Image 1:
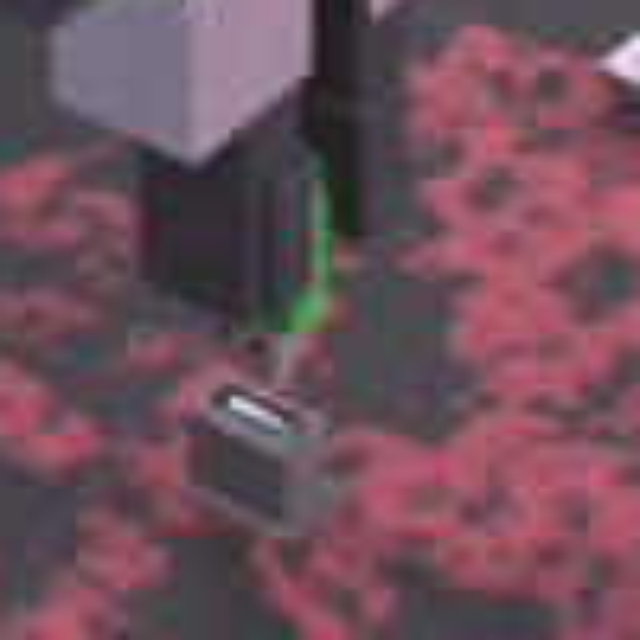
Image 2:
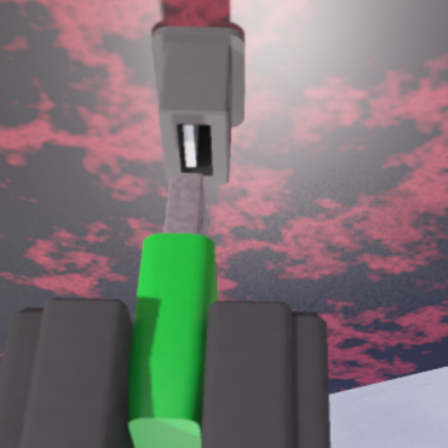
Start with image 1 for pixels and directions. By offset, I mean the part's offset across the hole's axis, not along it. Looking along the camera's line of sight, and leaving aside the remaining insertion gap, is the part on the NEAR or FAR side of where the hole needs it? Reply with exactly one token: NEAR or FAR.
FAR

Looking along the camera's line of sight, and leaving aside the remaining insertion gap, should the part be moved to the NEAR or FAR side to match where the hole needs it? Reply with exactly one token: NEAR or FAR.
NEAR

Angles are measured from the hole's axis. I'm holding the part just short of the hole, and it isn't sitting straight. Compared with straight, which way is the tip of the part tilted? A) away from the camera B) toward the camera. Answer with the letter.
A

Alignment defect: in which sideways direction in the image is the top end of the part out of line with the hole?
Right
